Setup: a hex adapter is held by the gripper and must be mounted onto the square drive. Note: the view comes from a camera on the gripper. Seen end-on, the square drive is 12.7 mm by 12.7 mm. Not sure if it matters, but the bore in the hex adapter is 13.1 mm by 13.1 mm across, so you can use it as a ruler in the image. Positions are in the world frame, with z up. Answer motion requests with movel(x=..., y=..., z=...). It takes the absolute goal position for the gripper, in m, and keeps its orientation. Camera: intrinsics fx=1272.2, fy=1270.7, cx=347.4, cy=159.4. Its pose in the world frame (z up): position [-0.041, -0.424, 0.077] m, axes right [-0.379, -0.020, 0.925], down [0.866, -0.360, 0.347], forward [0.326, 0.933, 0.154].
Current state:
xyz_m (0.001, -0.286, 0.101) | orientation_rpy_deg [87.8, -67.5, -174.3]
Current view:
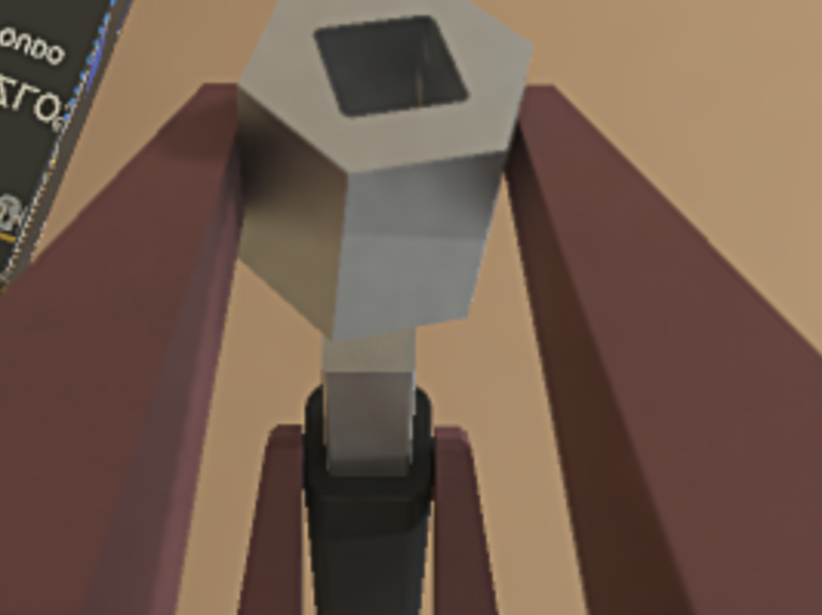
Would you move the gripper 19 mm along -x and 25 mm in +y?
movel(x=-0.018, y=-0.261, z=0.101)
